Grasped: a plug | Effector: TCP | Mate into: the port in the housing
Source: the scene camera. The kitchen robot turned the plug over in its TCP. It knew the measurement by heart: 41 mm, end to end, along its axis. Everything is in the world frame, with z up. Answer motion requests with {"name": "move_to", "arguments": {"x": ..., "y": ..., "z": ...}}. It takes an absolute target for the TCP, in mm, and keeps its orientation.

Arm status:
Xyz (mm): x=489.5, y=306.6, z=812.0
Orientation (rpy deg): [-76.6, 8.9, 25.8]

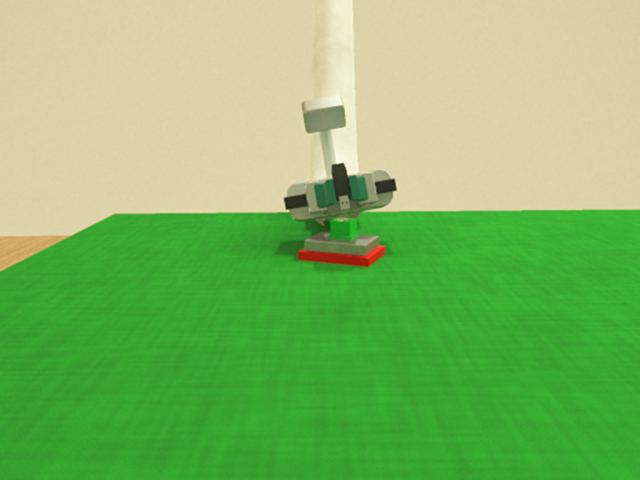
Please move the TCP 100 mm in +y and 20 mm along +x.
{"name": "move_to", "arguments": {"x": 509.5, "y": 406.6, "z": 812.0}}
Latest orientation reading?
[-76.6, 8.9, 25.8]
